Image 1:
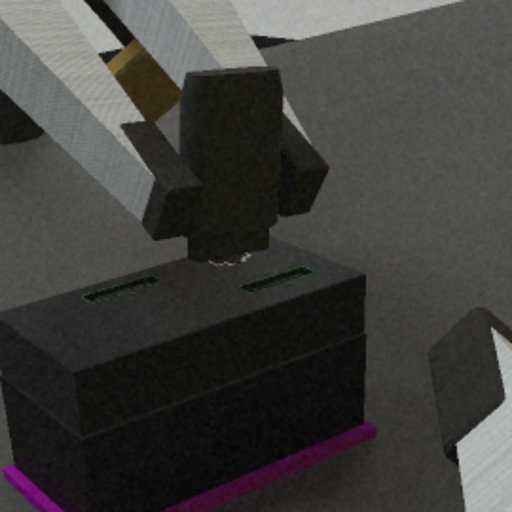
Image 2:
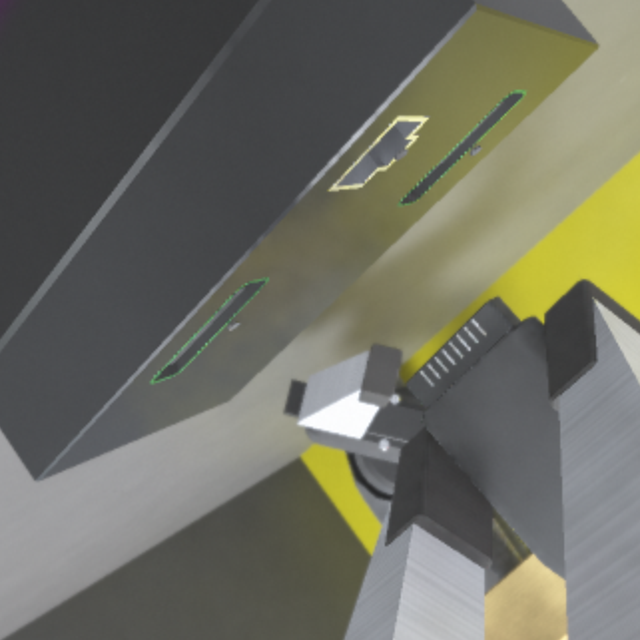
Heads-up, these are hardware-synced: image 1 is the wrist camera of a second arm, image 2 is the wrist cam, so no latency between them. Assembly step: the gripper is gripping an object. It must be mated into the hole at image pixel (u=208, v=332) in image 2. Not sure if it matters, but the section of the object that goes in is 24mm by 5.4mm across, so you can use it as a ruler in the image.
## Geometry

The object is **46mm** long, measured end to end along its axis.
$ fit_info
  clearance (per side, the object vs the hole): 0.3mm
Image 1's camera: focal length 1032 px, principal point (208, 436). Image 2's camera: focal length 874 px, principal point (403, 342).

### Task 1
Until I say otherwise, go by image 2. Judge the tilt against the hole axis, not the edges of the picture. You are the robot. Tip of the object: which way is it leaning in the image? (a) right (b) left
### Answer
b

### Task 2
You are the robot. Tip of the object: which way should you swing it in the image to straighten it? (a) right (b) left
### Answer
a

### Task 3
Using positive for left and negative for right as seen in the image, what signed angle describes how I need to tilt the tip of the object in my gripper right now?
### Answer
-3.8°

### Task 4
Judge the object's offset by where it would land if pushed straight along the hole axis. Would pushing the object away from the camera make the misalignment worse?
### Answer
Yes

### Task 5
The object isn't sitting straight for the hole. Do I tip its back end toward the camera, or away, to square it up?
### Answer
Away

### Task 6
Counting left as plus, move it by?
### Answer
31 mm

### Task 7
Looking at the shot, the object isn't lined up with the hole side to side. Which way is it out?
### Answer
Right
